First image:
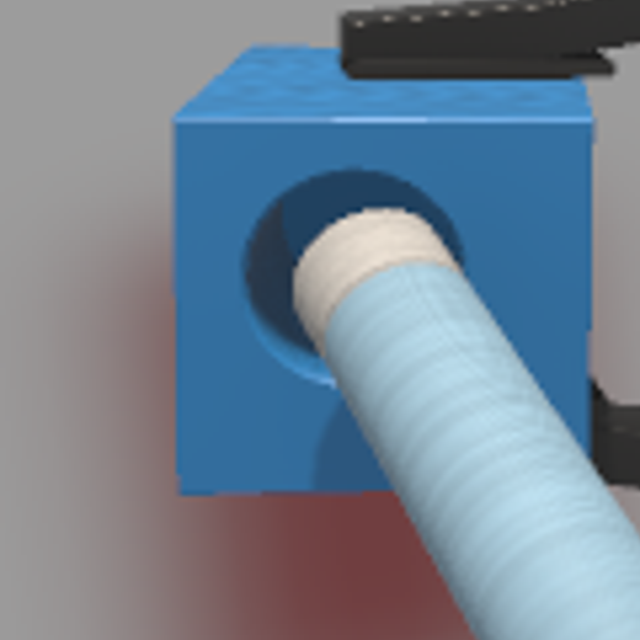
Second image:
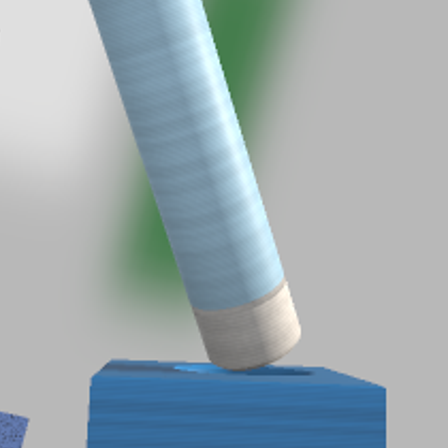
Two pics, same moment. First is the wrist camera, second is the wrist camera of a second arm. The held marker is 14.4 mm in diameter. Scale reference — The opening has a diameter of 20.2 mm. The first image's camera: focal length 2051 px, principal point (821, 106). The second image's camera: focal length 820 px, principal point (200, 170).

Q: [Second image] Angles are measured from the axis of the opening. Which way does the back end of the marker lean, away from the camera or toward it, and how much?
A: Toward the camera, 26 degrees.
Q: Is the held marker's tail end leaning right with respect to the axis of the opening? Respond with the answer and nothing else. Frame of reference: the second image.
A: no
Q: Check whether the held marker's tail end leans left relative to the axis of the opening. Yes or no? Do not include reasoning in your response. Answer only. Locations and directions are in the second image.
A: yes
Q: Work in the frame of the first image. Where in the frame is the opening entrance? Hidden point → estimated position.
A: (354, 279)
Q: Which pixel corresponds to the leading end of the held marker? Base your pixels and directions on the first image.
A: (365, 270)
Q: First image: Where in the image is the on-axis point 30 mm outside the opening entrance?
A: (325, 363)
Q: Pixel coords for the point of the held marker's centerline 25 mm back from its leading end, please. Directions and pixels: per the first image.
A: (461, 427)
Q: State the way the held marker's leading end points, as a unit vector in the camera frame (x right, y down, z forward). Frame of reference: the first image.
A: [-0.49, -0.47, 0.74]
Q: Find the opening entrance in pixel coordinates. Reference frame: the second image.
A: (243, 370)
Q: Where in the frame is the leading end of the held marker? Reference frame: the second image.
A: (256, 348)
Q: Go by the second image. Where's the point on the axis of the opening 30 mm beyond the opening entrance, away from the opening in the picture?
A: (249, 173)
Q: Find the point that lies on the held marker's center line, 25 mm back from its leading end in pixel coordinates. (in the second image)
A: (207, 194)
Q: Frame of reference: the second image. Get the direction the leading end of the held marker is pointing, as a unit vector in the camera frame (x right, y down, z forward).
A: [0.30, 0.93, 0.23]
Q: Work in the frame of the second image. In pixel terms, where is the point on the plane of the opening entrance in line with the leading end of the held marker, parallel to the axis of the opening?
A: (255, 371)
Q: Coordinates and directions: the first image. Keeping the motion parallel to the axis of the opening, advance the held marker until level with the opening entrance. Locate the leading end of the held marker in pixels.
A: (368, 262)
